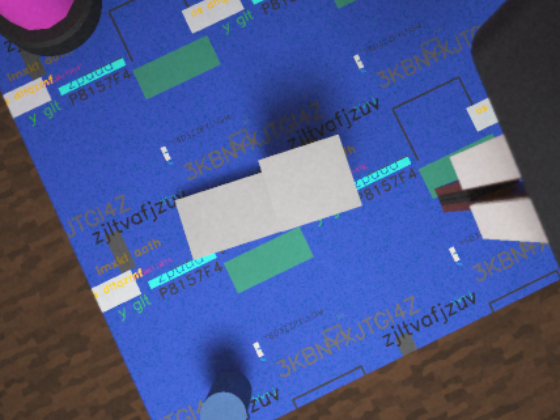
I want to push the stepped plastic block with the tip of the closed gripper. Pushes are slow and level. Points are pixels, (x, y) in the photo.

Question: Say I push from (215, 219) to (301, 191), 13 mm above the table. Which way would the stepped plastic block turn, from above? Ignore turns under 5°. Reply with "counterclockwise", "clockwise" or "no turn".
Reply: no turn
